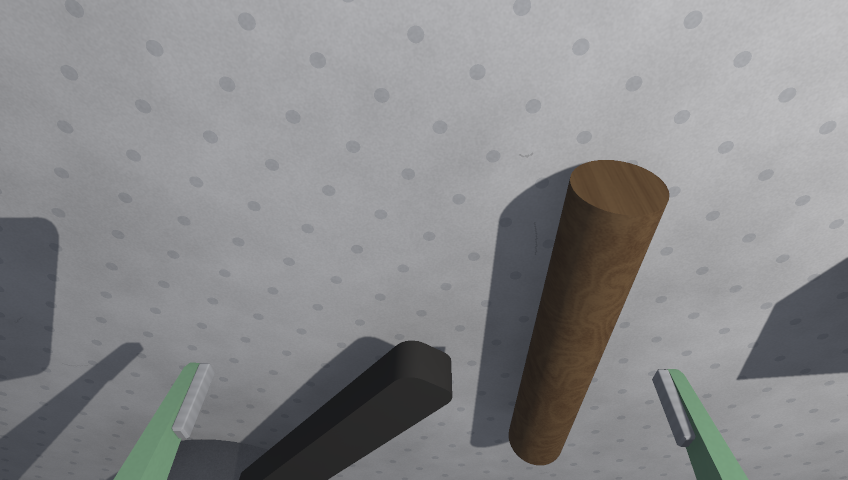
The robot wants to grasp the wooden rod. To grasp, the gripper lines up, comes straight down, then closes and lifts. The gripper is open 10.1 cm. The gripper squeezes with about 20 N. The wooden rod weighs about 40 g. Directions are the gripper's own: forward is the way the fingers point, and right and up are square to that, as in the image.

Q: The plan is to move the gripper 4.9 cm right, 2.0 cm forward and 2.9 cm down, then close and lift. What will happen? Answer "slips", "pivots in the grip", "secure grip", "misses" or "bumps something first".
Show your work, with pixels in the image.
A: Open fingertips: (428, 366) and (767, 370)
Their height above the table: 3.3 cm
Way in: clear.
Between the pads: nothing. They close 0.8 cm short of it.
Answer: misses
